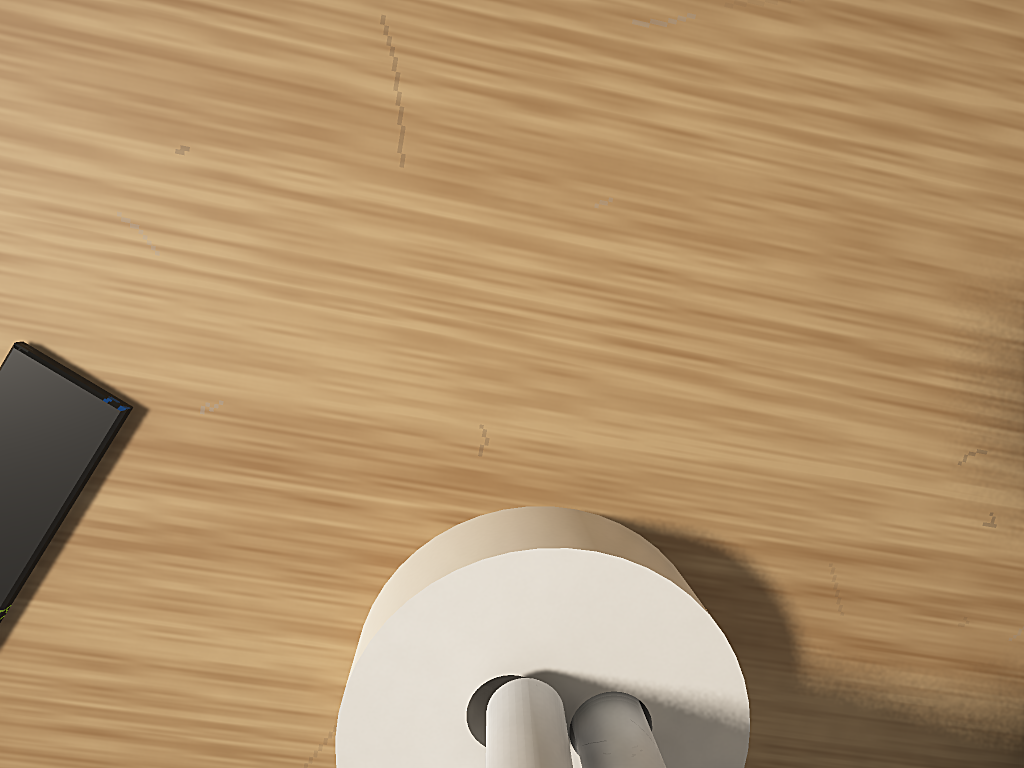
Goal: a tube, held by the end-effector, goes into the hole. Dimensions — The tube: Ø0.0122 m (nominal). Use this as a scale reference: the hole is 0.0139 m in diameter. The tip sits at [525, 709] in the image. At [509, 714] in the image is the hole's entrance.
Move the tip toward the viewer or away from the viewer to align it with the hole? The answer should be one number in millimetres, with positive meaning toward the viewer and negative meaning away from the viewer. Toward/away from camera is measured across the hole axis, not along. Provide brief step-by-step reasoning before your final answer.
Tip at [525, 709], hole at [509, 714]
Gap along the axis ≈ 2.4 mm
Pushed straight in, it lands at [523, 699]
Its miss has a component of 12.4 px toward the viewer
Scale that way ≈ 5.56 px/mm
Offset = 12.4 / 5.56 = 2.2 mm
So: -2.2

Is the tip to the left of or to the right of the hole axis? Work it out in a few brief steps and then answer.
Tip at [525, 709], hole at [509, 714]
Gap along the axis ≈ 2.4 mm
Pushed straight in, it lands at [523, 699]
Its miss has a component of 16.2 px to the right
Scale that way ≈ 6.18 px/mm
Offset = 16.2 / 6.18 = 2.6 mm
So: right

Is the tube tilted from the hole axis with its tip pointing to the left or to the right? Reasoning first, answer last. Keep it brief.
Tip at [525, 709]
10 mm back along its center line: [528, 755]
If it were straight, that would be at [531, 754]
The difference has a component of 3.2 px to the left
At about 7.0 px/mm, that's 3.2 / 7.0 = 0.5 mm
Its rear end leans asin(0.5 / 10) = 3° that way, so its tip points to the right
So: right

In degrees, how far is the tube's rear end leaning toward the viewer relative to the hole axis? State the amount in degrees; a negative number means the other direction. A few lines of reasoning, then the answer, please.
If it were straight, the tube would be seen about 36° from end-on
It's seen about 37° from end-on
Its rear end leans 37 - 36 = 1° away from the viewer, so its tip points toward the viewer
So: -1

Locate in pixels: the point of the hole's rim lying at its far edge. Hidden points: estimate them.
[513, 751]

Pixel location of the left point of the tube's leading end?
[490, 713]

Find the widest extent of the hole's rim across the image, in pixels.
86 px

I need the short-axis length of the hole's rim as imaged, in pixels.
76 px

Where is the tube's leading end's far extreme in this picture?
[528, 739]

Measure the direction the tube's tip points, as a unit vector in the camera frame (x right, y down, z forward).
[-0.02, -0.18, 0.98]

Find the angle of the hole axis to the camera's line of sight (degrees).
36°

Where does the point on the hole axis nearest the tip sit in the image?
[510, 724]
